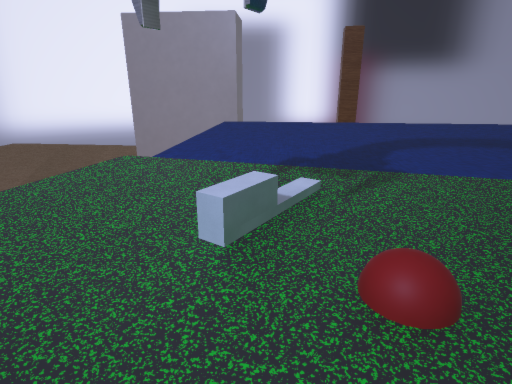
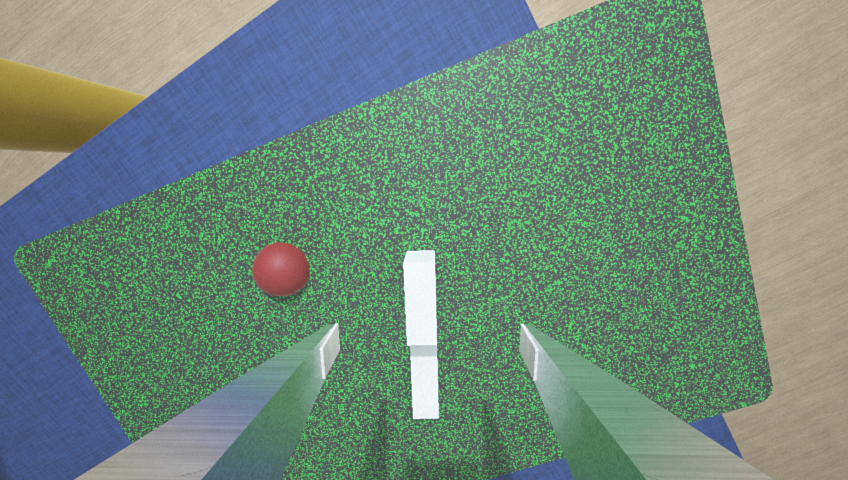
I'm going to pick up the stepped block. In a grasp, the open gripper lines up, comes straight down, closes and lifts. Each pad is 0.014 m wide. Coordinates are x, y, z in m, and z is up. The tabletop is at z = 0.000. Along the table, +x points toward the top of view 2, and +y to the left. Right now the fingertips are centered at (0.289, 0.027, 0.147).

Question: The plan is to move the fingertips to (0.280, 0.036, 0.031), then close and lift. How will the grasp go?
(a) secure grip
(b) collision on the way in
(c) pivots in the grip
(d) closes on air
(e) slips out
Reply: a

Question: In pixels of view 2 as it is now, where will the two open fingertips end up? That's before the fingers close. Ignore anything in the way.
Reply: (367, 276) and (470, 276)

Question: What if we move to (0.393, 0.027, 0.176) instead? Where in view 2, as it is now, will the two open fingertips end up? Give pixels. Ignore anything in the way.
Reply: (295, 82) and (565, 77)

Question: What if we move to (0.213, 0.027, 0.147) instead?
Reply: (347, 468) and (510, 471)

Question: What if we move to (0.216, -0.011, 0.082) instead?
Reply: (423, 385) and (543, 386)

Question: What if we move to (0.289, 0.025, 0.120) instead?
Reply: (355, 312) and (509, 312)
